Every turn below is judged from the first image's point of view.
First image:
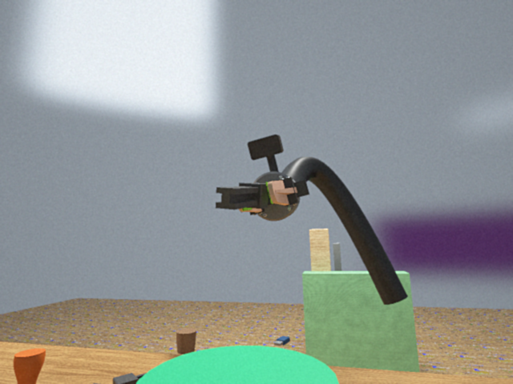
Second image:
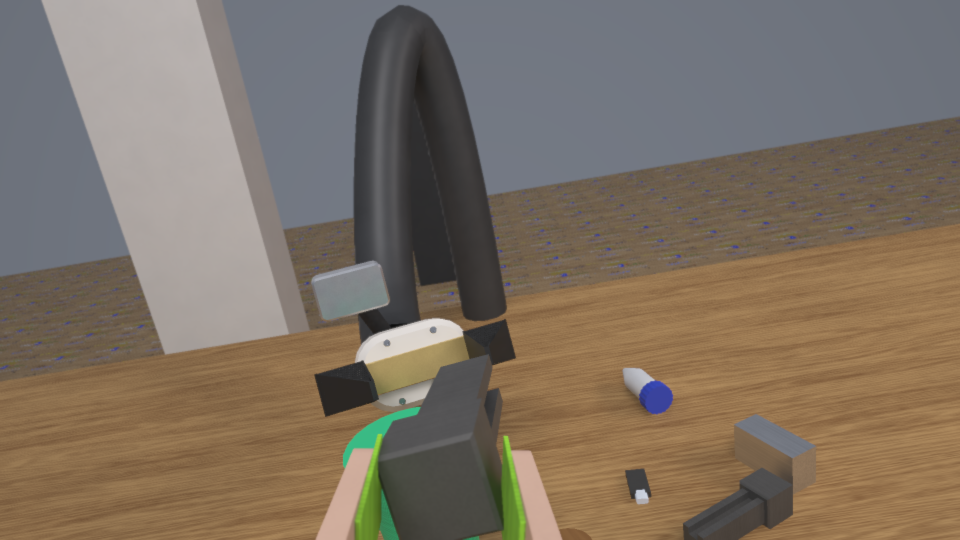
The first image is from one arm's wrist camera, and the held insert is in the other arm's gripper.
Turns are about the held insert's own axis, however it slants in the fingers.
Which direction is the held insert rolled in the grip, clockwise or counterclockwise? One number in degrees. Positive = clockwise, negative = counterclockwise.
19
